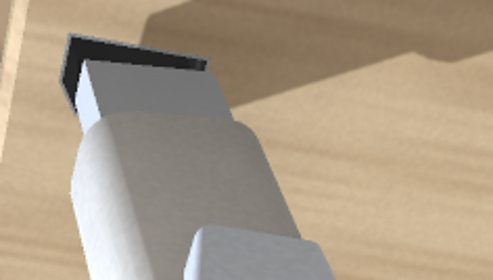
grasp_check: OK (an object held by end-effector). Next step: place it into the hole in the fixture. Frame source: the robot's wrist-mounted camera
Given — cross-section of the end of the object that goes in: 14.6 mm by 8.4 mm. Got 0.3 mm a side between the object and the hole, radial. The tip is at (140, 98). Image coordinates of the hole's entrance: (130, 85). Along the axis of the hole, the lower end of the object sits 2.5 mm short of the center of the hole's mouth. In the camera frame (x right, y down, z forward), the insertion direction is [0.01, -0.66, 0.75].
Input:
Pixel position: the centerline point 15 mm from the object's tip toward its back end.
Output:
(167, 178)

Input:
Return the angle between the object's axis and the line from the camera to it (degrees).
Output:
34

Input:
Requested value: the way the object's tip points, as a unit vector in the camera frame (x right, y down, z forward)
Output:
[-0.14, -0.70, 0.70]

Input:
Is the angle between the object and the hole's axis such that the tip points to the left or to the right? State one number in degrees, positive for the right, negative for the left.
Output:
-8

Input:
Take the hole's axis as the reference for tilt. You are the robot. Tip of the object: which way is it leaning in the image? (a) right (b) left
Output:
b

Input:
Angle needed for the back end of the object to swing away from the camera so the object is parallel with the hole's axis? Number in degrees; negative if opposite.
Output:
-4

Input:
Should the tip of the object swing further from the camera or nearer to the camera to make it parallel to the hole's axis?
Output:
Further

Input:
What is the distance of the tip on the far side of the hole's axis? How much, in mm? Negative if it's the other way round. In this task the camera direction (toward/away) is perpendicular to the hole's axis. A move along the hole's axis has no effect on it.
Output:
0.4
